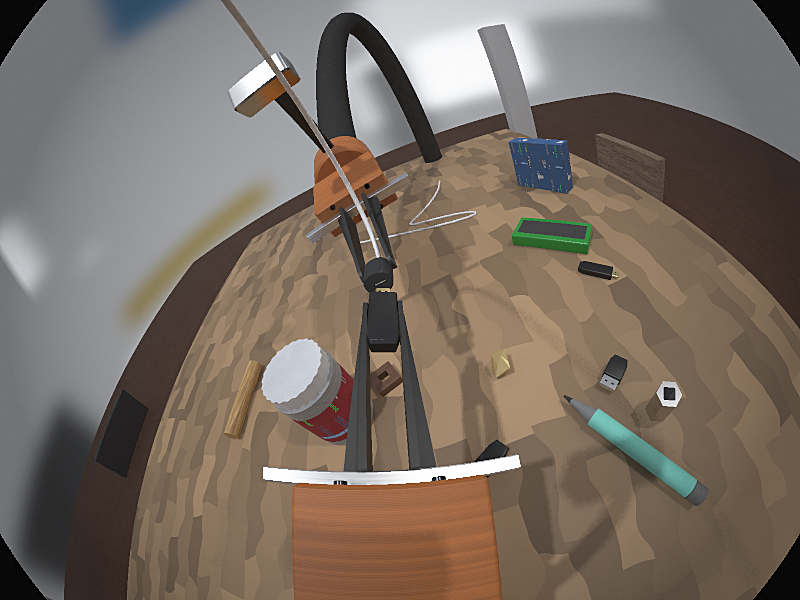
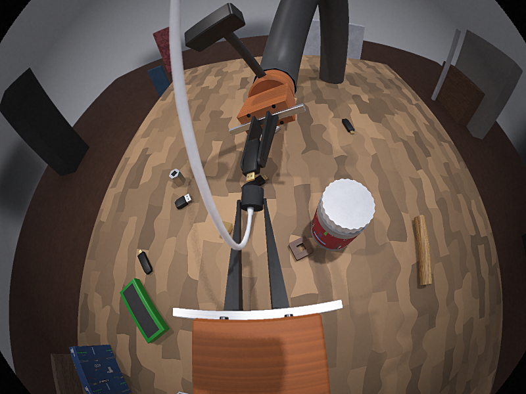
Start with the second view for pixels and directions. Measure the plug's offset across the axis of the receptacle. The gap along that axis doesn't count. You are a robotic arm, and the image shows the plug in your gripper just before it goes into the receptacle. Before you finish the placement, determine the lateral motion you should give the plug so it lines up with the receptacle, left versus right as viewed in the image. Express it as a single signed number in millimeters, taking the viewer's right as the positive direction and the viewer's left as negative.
+2.0 mm

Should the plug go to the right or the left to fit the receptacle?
It should go to the right.

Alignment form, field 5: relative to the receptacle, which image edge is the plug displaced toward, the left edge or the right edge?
Left edge
